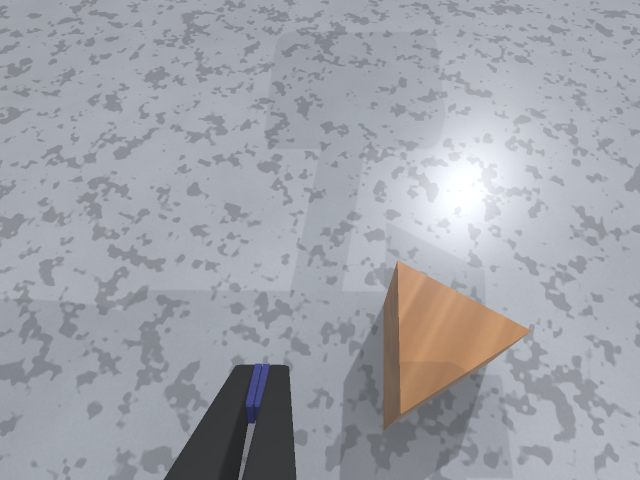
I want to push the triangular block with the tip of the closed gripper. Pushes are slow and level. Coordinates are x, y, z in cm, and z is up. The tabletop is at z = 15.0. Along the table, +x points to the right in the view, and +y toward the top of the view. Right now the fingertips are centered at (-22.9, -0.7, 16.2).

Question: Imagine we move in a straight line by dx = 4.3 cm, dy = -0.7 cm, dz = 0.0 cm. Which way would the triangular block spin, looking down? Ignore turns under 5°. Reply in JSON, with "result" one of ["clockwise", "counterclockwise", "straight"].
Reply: {"result": "counterclockwise"}

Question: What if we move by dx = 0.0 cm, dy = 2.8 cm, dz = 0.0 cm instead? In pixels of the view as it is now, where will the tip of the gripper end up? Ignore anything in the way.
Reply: (269, 282)

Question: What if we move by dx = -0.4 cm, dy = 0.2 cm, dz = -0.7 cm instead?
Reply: (254, 370)

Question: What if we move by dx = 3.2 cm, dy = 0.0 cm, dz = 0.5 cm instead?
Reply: (377, 367)

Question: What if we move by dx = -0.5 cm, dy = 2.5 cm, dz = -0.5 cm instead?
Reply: (255, 296)
